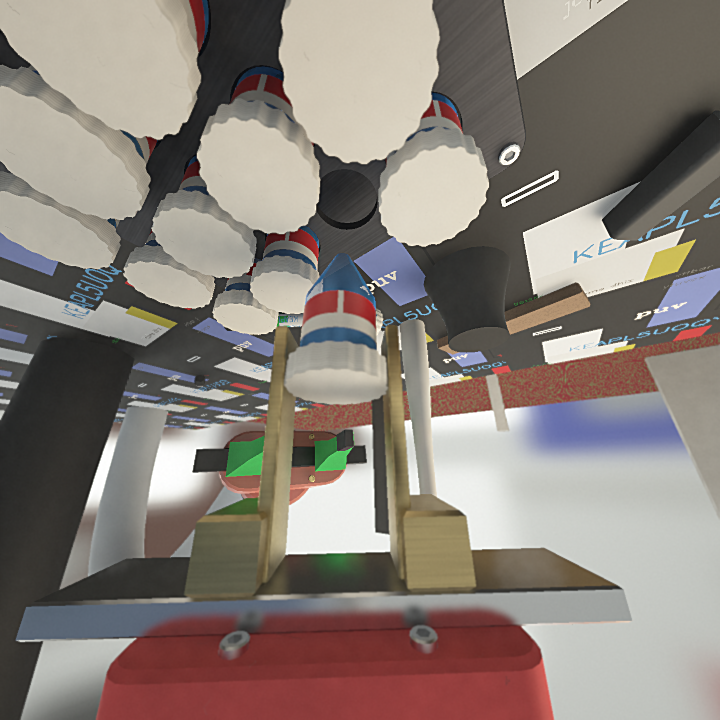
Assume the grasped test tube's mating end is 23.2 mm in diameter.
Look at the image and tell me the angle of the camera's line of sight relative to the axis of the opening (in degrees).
36.2°
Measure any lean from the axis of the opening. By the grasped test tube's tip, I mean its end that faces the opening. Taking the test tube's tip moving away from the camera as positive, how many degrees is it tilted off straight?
3.7°
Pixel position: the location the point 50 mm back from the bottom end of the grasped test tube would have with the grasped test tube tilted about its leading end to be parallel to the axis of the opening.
(339, 389)
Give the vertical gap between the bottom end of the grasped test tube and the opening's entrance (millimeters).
24.2 mm
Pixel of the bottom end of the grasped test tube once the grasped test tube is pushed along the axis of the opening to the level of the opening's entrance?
(343, 213)
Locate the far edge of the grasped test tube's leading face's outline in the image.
(342, 265)
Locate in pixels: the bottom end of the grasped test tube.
(342, 259)
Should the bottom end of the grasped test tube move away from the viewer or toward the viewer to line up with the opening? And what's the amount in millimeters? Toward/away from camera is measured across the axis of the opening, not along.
toward, 4.6 mm
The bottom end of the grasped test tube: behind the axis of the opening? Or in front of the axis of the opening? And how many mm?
behind, 4.6 mm
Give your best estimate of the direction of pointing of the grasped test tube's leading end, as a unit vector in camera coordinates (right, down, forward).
[0.00, -0.90, 0.45]
